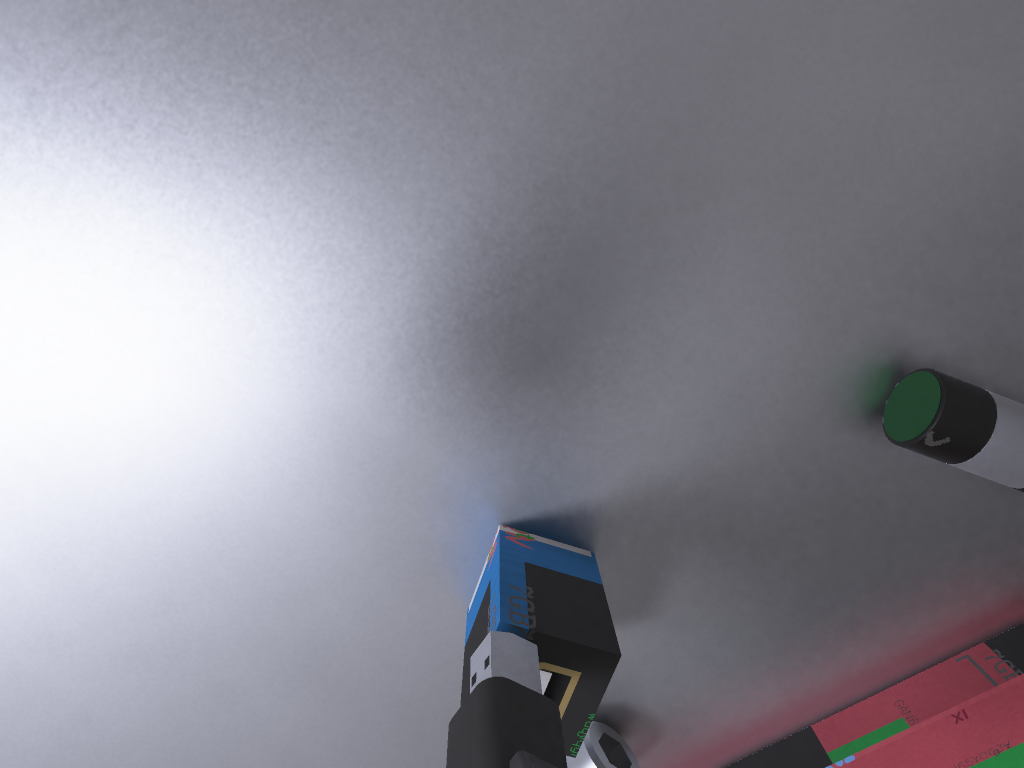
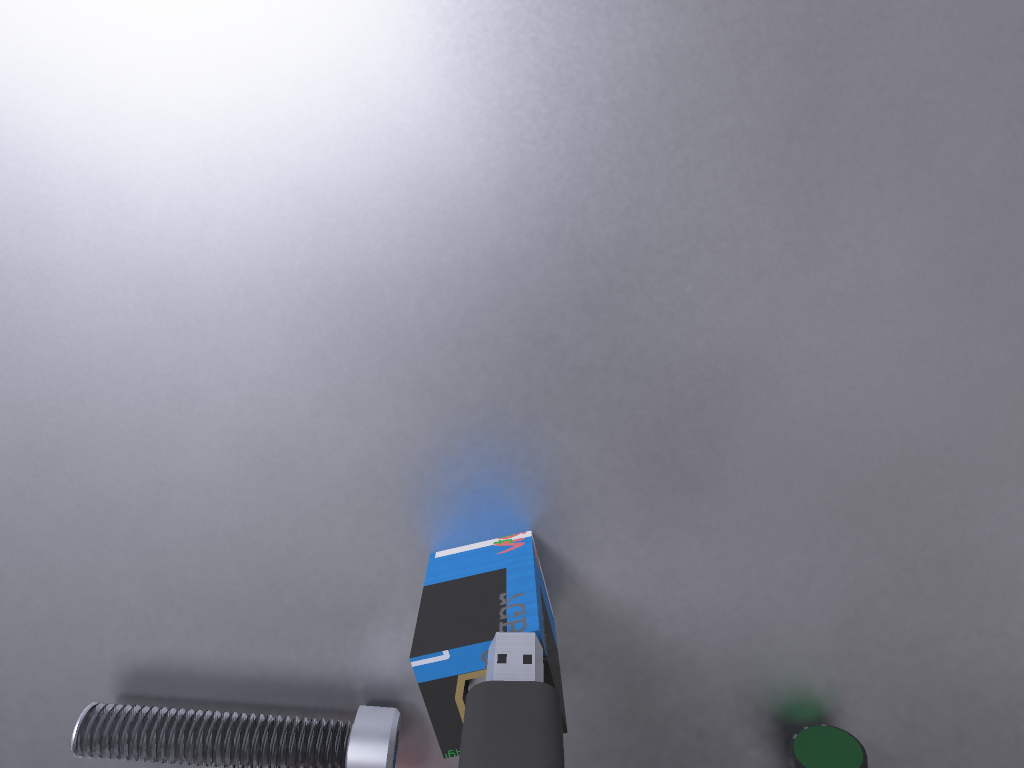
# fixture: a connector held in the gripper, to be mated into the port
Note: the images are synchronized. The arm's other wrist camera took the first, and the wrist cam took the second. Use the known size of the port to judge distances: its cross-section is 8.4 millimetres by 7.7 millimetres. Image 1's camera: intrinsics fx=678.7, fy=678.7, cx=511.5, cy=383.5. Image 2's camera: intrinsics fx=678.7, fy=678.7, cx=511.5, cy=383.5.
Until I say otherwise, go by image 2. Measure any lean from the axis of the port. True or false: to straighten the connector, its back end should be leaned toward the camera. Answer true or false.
true
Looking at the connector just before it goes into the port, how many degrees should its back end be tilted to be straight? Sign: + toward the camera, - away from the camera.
+3°
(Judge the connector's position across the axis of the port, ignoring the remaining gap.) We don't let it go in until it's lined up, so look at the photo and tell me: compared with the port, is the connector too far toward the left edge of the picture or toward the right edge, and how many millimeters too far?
Toward the right edge, 3.9 mm
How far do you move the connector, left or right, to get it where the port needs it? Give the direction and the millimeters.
3.9 mm left
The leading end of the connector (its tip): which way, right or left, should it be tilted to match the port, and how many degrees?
Left, 2°
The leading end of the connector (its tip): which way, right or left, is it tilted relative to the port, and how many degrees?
Right, 2°
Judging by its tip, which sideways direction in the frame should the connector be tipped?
Left
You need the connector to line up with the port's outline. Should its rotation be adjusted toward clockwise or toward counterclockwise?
It should be adjusted toward counterclockwise.
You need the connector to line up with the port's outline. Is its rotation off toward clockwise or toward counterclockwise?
It's off toward clockwise.
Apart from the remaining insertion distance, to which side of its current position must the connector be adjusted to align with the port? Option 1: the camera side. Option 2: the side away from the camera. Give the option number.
2
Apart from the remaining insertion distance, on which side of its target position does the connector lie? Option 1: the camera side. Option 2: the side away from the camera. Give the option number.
1
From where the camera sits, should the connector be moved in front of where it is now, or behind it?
behind
